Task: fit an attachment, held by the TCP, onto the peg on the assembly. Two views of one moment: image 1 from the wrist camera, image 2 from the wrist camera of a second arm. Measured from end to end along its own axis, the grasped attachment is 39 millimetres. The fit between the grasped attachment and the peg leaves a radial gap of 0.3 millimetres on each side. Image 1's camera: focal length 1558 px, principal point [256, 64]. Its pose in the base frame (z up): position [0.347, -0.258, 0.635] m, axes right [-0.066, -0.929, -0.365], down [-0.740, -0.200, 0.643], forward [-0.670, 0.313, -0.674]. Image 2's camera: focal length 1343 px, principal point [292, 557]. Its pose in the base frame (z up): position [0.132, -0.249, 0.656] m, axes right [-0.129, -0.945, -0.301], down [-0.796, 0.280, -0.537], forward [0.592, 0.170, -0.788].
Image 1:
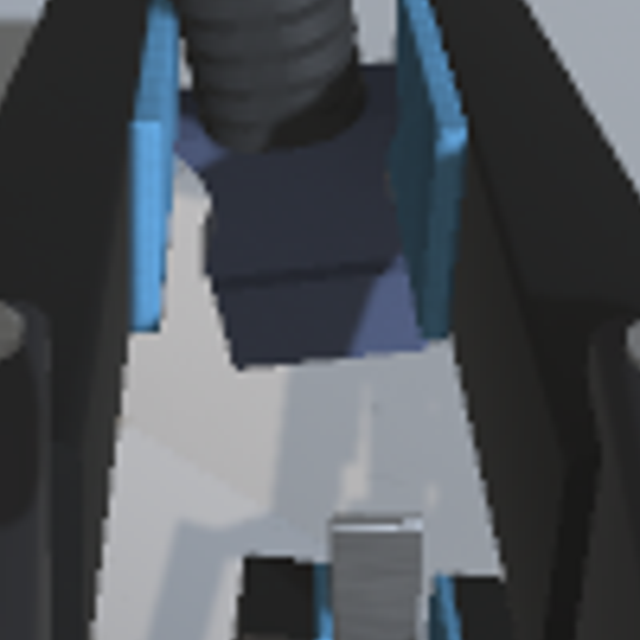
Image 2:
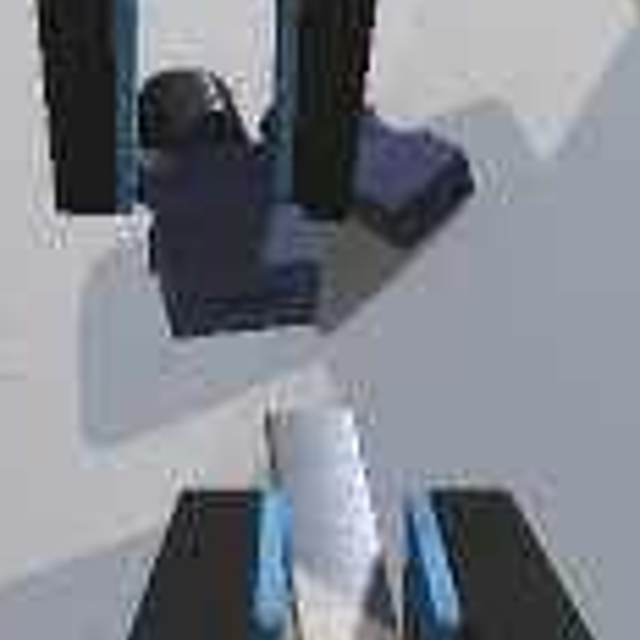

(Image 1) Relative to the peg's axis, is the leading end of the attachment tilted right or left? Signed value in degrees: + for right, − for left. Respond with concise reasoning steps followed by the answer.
Leading end at [328, 319]
30 mm back along its center line: [272, 50]
If it were straight, that would be at [320, 46]
The difference has a component of 48.9 px left
At about 13.68 px/mm, that's 48.9 / 13.68 = 3.6 mm
Its back end leans asin(3.6 / 30) = 7° that way, so its leading end points right
So: 7
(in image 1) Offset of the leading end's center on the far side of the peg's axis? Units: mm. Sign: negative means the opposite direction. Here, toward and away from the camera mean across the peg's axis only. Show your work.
Image 1: leading end at [328, 319], peg at [375, 520]
Image 2: leading end at [246, 301], peg at [308, 412]
Let g be the gap along the axis, d the offset away from image 1's camera, and s the offset to the right in image 1
s ≈ -3.9 mm
In image 1 it looks 16.3 mm out along the axis: 0.56 g + 0.83 d + 0.02 s = 16.3
In image 2 it looks 13.1 mm out along the axis: 0.71 g - 0.7 d - 0.11 s = 13.1
Solving: g = 22.4 mm, d = 4.6 mm
So: 4.6
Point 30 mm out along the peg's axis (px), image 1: [375, 300]
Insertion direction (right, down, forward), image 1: [0.05, 0.77, 0.64]
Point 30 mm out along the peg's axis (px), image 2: [275, 222]
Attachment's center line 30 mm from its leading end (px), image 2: [195, 144]
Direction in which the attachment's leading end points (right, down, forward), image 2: [0.23, 0.76, -0.61]
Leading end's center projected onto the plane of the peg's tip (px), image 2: [267, 448]
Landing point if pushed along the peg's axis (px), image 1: [333, 478]
